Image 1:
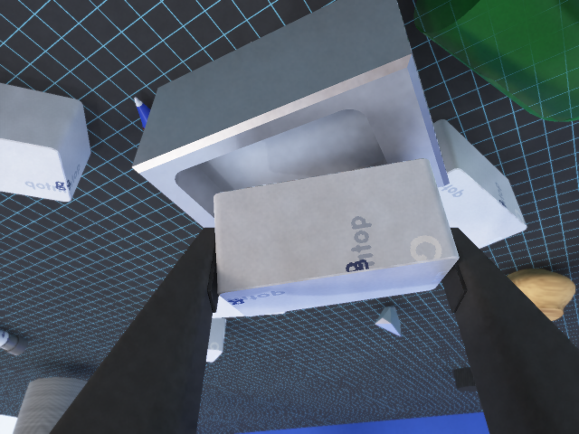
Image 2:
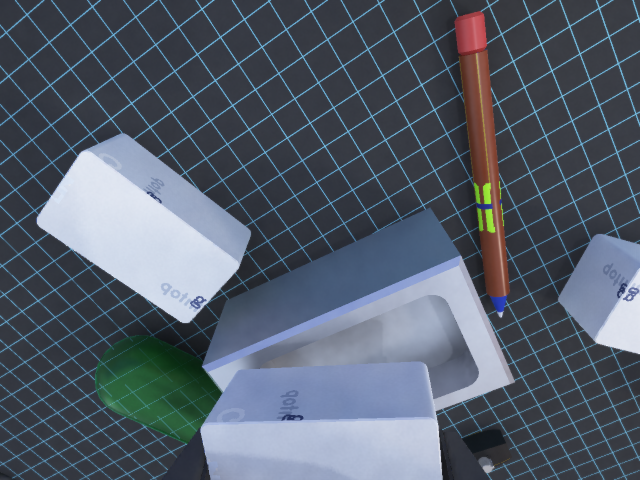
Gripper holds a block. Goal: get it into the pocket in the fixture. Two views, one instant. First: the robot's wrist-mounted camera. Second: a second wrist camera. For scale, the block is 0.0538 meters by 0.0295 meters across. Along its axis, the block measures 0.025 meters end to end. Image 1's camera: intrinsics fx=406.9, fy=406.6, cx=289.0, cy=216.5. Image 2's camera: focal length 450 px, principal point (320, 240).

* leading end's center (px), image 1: (322, 201)
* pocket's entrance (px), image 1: (284, 182)
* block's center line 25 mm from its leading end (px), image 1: (337, 290)
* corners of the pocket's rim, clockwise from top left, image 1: (167, 176), (360, 103), (398, 188), (233, 235)
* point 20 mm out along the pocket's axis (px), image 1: (282, 238)
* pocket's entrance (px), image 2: (368, 374)
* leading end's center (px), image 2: (333, 413)
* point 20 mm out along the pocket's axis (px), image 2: (375, 426)
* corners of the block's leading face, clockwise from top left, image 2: (233, 369), (426, 360), (434, 457), (249, 460)
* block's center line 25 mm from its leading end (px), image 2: (321, 477)
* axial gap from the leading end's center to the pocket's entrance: 10.7 mm
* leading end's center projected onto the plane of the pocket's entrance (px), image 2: (332, 386)
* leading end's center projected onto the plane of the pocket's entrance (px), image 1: (321, 172)
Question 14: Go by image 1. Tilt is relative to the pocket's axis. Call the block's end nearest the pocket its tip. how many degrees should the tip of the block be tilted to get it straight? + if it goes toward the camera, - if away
-11°
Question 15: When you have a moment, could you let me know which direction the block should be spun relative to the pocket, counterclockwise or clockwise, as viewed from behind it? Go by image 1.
Counterclockwise
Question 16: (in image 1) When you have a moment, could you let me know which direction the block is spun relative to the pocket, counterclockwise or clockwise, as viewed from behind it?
Clockwise
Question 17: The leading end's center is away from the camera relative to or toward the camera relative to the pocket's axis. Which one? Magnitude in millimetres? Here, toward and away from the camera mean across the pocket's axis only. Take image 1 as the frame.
toward, 4.3 mm
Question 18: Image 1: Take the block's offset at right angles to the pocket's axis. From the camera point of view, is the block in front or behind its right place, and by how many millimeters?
In front, 4.3 mm
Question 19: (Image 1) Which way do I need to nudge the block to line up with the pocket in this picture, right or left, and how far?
Left, 10.8 mm
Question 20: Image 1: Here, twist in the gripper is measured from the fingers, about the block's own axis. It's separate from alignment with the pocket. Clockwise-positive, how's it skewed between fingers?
-7°
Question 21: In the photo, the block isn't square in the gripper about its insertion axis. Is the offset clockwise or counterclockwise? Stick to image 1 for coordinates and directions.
Counterclockwise
